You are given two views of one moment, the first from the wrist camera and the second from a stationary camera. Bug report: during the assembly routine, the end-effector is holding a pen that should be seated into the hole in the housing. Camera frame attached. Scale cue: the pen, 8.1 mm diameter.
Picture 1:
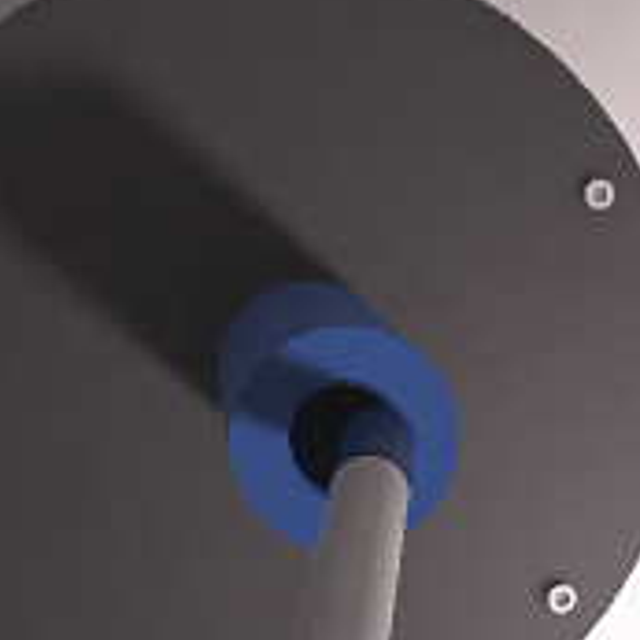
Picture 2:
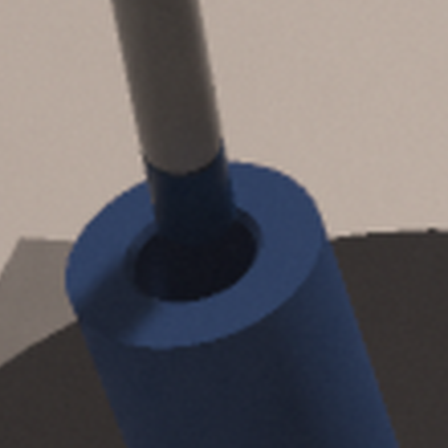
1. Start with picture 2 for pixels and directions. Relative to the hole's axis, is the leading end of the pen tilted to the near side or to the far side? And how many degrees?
16° to the far side
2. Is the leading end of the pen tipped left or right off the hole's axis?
Left
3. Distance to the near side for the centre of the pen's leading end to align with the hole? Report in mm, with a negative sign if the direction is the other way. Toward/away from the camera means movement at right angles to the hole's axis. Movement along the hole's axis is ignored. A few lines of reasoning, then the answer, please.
Picture 2: leading end at (196, 217), hole at (192, 252)
Picture 1: leading end at (380, 436), hole at (344, 440)
Let g be the gap along the axis, d the offset away from picture 2's camera, and s the offset to the right in picture 2
s ≈ 1.5 mm
In picture 2 it looks 3.2 mm out along the axis: 0.75 g + 0.66 d = 3.2
In picture 1 it looks 3.8 mm across the axis (right is positive): 1.0 d + 0.05 s = 3.8
Solving: g = 1.0 mm, d = 3.7 mm
=> 3.7
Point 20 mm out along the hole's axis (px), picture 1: (365, 479)
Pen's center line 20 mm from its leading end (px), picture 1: (365, 515)
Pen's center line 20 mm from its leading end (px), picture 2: (174, 104)
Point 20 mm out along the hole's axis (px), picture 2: (139, 105)
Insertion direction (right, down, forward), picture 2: [0.35, 0.73, 0.59]
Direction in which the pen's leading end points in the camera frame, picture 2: [0.22, 0.57, 0.79]
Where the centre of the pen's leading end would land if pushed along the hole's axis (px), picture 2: (198, 224)
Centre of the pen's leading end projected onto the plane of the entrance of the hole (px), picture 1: (379, 434)
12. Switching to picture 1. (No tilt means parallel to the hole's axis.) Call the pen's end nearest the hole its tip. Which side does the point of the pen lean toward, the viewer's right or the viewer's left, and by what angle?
The viewer's right, 11°
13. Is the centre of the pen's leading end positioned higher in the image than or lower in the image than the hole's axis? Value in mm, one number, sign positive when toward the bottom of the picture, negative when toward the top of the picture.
-0.6
